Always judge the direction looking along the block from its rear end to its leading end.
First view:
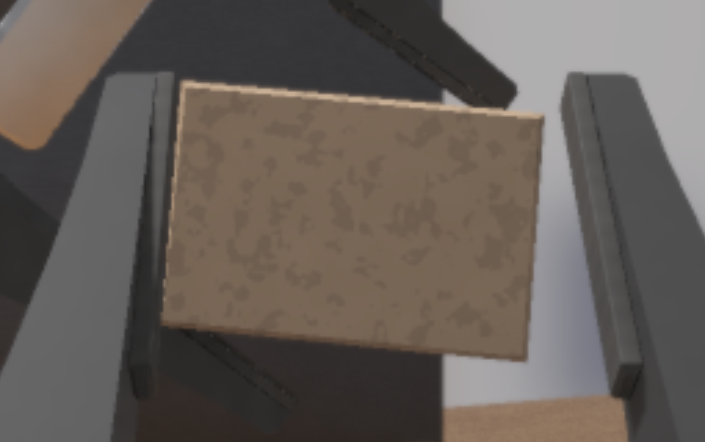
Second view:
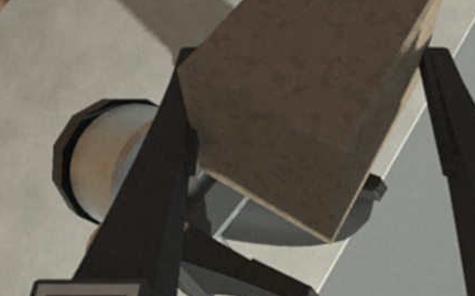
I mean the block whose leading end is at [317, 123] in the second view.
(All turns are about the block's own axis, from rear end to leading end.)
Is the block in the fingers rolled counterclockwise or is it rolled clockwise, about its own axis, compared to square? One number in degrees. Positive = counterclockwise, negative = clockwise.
-30.7
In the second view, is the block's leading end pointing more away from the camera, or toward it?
Away
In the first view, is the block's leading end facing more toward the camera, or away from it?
Toward
